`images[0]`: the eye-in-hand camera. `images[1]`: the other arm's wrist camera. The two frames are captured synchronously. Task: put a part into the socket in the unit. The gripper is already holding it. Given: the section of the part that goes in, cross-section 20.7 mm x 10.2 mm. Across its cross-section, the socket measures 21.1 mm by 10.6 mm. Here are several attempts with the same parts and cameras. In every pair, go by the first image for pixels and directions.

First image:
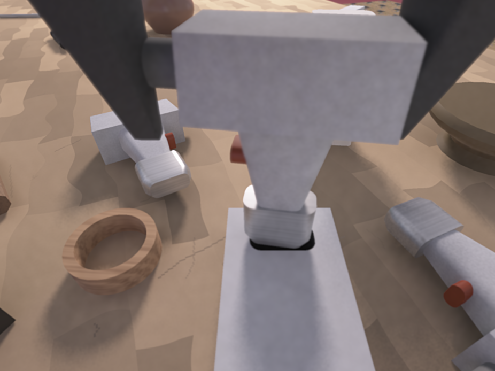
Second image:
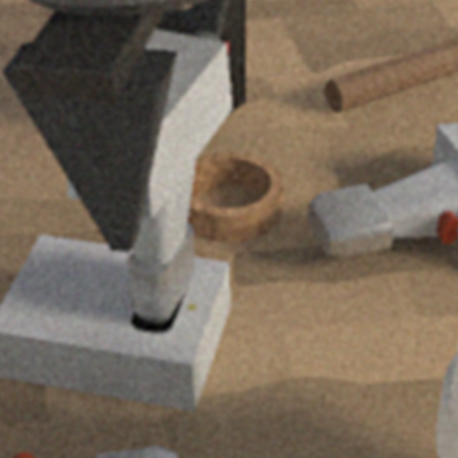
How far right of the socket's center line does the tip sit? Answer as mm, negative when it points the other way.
-1.7

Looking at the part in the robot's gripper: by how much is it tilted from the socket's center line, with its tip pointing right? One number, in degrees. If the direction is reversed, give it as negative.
0

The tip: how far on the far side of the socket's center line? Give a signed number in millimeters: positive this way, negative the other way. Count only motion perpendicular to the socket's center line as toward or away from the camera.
0.2
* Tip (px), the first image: (276, 235)

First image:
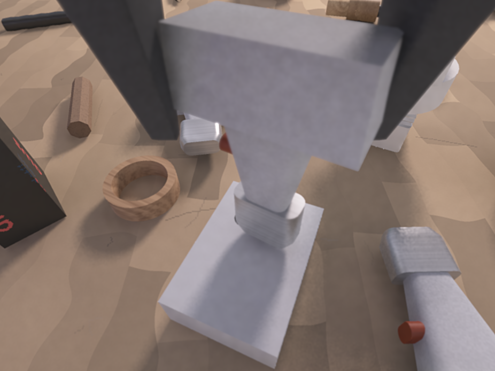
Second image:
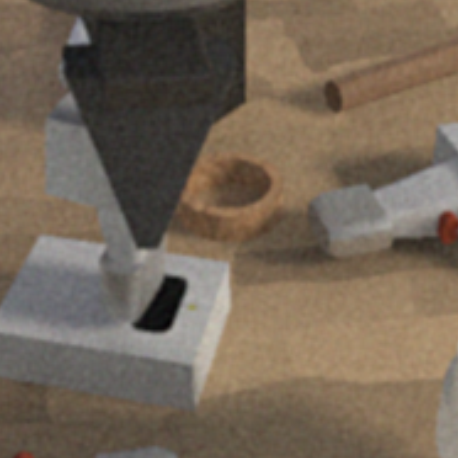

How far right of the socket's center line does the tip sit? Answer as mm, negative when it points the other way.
1.0

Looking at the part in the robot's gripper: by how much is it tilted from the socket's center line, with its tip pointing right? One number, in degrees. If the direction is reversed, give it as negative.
0

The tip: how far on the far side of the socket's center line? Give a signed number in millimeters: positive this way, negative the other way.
-6.3
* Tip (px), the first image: (266, 231)

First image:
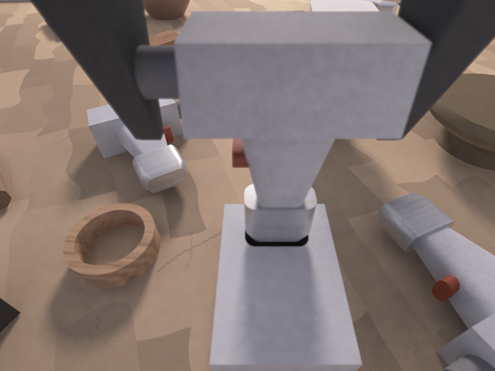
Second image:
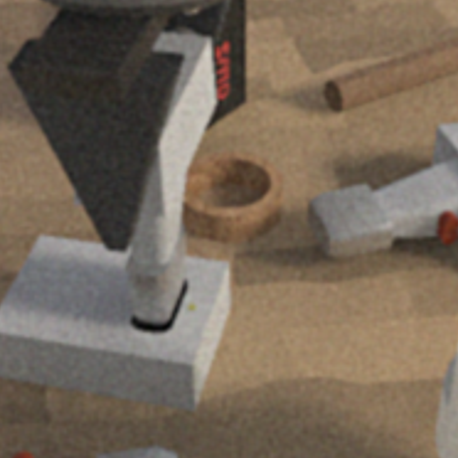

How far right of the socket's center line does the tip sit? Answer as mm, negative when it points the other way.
0.0

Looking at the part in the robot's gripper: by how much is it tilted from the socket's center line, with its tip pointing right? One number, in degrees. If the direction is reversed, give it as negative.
0

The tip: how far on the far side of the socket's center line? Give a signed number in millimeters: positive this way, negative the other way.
0.0
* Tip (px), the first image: (276, 231)

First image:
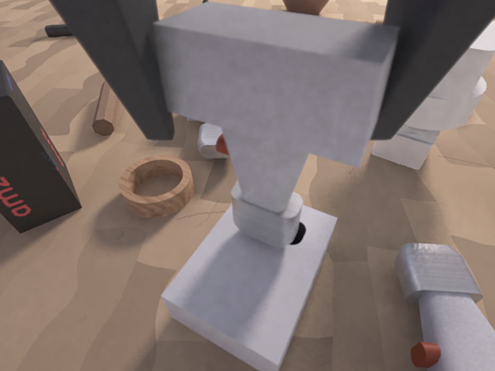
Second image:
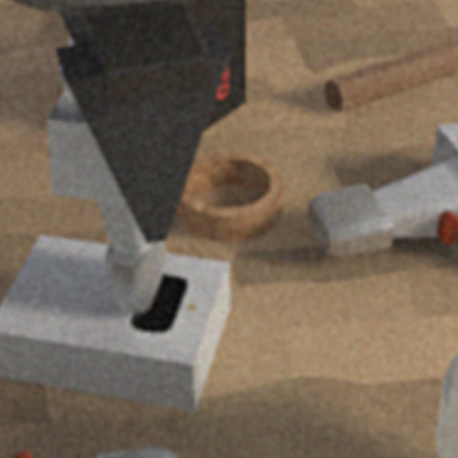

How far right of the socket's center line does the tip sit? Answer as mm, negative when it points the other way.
-3.4

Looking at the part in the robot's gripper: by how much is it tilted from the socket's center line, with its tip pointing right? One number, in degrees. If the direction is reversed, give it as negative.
0

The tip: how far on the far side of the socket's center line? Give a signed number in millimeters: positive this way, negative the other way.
-4.6
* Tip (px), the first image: (264, 231)
